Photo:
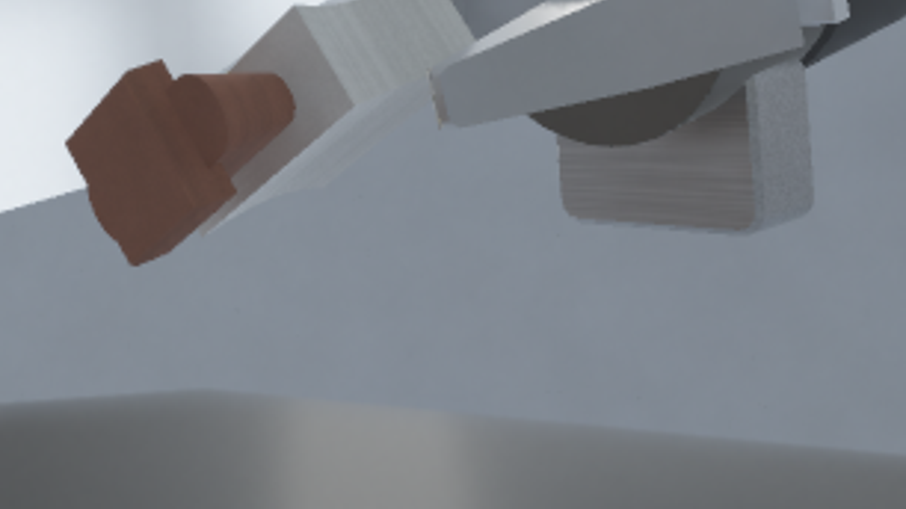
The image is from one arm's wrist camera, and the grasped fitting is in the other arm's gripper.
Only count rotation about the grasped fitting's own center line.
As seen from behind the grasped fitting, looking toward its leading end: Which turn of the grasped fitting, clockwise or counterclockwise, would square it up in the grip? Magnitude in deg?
28° counterclockwise
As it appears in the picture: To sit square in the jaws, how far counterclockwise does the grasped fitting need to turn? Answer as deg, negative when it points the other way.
-28
